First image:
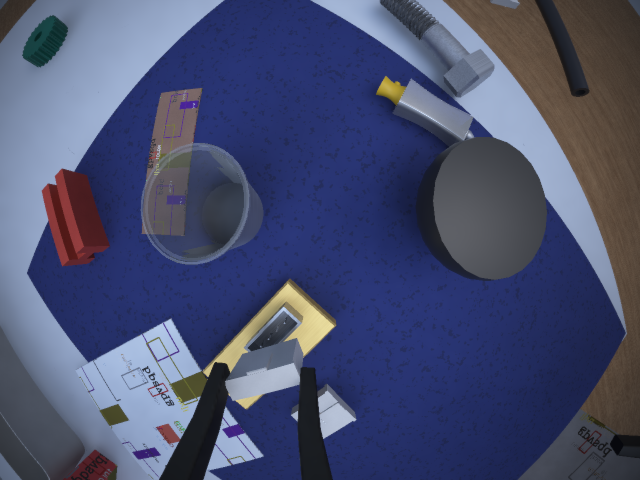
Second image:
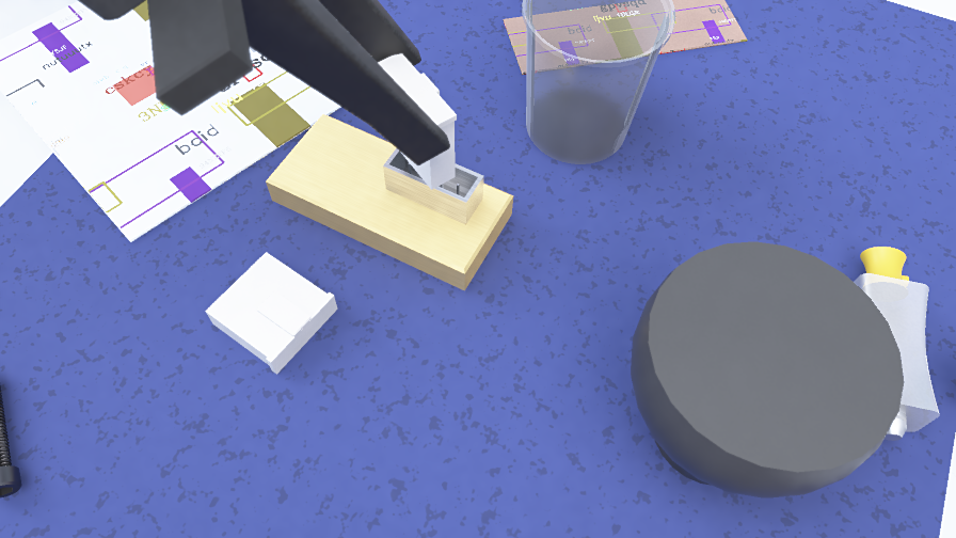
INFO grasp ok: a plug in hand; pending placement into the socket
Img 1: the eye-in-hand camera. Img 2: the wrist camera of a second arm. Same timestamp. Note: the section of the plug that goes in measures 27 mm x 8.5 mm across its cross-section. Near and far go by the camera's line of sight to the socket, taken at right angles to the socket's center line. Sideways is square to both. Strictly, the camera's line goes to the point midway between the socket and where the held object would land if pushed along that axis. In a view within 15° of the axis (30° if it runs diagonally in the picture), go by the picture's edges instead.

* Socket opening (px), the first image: (271, 336)
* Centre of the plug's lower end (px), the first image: (272, 354)
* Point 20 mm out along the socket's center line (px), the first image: (264, 350)
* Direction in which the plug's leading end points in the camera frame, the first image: [-0.01, -0.01, 1.00]
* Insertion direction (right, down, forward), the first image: [0.00, 0.00, 1.00]
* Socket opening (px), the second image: (433, 170)
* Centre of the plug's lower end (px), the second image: (419, 154)
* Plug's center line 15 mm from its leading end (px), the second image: (416, 122)
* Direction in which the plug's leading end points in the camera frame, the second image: [-0.02, 0.51, 0.86]
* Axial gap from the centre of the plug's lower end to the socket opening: 11.9 mm
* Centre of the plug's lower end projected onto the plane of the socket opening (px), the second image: (420, 178)
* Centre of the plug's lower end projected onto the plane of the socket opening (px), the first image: (276, 345)

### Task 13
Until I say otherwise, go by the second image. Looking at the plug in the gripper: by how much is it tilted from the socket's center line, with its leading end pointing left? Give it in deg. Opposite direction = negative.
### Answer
0

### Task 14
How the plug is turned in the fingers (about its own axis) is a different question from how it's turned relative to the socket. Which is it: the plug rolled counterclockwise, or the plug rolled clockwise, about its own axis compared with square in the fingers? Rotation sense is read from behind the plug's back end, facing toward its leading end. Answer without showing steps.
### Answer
Counterclockwise

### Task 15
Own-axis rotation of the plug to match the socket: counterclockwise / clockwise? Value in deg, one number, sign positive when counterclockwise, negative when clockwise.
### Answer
27

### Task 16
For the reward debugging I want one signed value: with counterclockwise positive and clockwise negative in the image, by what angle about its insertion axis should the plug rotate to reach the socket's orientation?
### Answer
27°

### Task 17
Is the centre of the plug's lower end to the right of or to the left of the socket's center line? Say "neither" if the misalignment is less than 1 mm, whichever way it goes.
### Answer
Left

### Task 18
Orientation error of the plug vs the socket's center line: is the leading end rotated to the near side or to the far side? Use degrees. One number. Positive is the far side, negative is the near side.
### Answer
1

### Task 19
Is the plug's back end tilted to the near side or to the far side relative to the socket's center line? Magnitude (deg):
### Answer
1° to the near side

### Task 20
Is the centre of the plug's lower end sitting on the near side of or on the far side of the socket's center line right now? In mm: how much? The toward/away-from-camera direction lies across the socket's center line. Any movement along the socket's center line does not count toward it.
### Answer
2.9 mm to the near side

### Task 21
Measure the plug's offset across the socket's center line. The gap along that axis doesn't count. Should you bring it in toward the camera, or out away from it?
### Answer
Out away from it

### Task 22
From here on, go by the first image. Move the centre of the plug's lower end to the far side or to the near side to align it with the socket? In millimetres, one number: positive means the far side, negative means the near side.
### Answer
-3.5

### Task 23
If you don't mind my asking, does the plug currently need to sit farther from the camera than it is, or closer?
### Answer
closer
